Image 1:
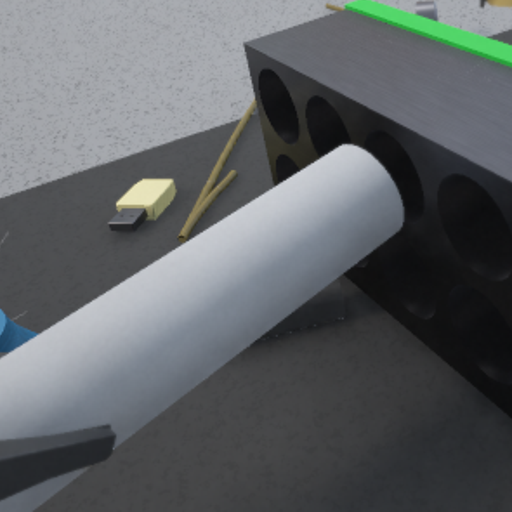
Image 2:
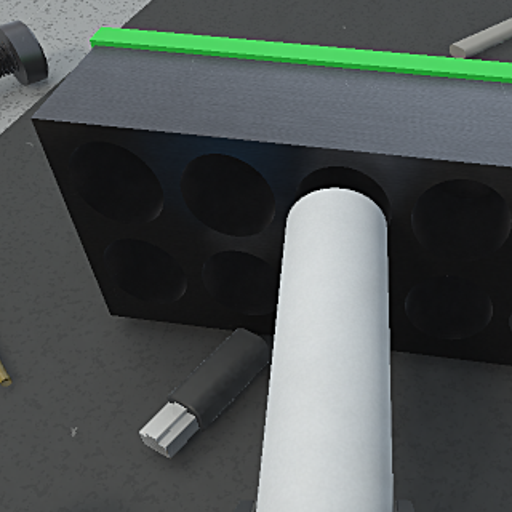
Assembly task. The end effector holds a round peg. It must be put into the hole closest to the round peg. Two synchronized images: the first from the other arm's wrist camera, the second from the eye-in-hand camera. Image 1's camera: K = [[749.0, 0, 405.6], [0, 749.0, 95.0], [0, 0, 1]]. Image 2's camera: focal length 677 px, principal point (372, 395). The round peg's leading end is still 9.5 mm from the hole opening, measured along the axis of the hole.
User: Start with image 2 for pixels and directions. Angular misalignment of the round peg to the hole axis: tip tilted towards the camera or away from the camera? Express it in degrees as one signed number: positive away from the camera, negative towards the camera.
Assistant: -1
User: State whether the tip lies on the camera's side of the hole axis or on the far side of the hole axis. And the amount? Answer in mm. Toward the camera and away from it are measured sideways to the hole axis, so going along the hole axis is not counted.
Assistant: 0 mm
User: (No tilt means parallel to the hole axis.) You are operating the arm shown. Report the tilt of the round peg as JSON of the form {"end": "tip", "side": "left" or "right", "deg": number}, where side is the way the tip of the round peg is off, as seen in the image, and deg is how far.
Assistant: {"end": "tip", "side": "left", "deg": 10}
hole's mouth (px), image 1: (392, 177)
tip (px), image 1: (366, 190)
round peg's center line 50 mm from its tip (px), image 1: (222, 289)
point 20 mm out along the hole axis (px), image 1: (335, 204)
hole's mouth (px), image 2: (342, 209)
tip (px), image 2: (336, 229)
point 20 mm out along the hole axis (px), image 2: (329, 252)
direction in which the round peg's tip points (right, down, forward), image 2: [0.00, -0.82, 0.58]
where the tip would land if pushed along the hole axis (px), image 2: (342, 210)
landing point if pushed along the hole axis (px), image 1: (392, 177)
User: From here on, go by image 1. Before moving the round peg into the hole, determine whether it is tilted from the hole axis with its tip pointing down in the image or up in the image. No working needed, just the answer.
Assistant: up
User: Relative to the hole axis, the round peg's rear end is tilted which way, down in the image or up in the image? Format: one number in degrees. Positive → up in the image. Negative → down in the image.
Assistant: -8
